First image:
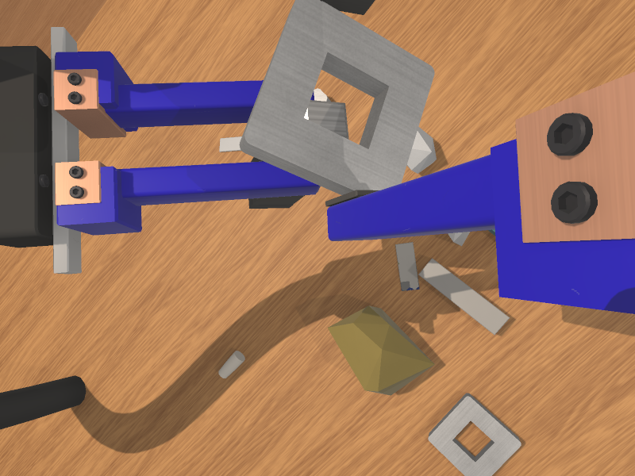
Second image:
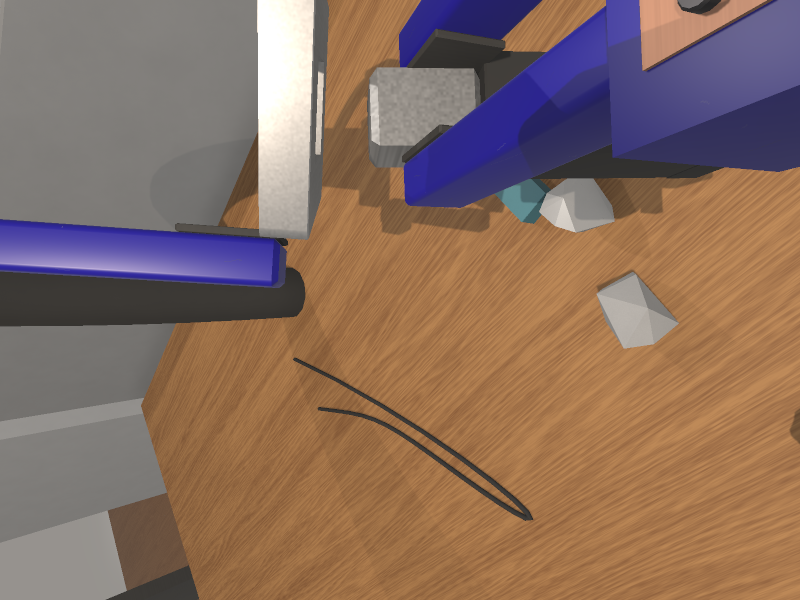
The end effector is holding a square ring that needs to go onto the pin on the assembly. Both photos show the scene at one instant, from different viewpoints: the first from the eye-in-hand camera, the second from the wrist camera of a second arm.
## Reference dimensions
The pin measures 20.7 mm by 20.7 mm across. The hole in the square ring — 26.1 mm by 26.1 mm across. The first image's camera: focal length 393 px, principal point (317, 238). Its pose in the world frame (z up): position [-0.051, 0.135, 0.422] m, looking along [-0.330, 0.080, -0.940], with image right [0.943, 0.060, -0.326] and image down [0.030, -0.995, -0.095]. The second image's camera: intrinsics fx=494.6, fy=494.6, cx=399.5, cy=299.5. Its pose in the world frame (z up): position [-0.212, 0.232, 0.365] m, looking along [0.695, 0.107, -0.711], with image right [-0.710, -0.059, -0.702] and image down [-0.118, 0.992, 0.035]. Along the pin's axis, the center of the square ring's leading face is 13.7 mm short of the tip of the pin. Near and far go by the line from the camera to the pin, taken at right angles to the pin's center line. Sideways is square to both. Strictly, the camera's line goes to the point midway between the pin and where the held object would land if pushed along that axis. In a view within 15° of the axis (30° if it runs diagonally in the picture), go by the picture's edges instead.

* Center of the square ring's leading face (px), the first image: (336, 112)
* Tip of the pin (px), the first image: (327, 122)
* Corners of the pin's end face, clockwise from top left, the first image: (306, 101), (343, 104), (347, 142), (310, 140)
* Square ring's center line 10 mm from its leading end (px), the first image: (346, 103)
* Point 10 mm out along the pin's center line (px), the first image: (336, 111)
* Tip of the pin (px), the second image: (369, 121)
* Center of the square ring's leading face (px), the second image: (319, 110)
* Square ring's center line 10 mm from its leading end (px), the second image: (283, 107)
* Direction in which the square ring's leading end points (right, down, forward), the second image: [0.99, 0.06, 0.12]
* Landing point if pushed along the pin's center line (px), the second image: (369, 111)
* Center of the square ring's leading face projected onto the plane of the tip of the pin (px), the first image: (323, 126)
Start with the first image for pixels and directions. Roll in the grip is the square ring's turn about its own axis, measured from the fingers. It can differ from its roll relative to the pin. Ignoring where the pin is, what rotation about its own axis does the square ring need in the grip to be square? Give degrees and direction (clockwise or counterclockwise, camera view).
22° counterclockwise
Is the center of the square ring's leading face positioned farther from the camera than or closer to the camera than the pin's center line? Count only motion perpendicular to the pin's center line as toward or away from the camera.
Closer
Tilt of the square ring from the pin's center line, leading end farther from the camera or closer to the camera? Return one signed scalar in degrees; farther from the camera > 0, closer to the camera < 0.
5
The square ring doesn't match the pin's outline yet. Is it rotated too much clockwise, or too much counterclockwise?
It's rotated too much clockwise.
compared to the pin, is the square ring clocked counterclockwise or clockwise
clockwise
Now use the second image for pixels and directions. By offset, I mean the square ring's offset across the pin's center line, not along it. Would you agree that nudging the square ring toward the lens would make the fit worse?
Yes
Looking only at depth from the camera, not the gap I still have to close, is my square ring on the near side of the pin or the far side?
It's on the near side.
